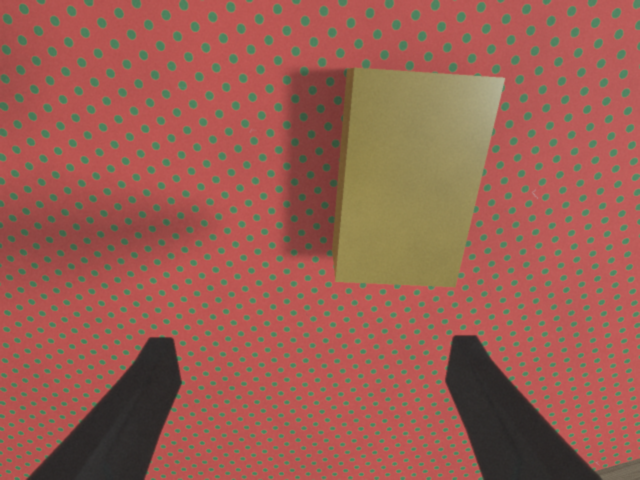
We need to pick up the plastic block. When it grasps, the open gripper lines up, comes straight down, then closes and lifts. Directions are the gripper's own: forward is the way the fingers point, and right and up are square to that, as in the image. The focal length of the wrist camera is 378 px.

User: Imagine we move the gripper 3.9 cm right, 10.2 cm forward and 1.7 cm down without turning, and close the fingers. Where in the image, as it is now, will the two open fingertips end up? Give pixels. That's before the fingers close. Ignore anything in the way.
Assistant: [326, 248] and [454, 247]

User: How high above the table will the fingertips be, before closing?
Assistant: 1.0 cm

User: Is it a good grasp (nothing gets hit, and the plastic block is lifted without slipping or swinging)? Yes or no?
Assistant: Yes

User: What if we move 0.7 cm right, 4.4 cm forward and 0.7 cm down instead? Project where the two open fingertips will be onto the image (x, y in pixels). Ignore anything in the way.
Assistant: [240, 290] and [423, 289]

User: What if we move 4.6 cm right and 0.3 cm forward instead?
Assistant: [364, 351] and [621, 349]
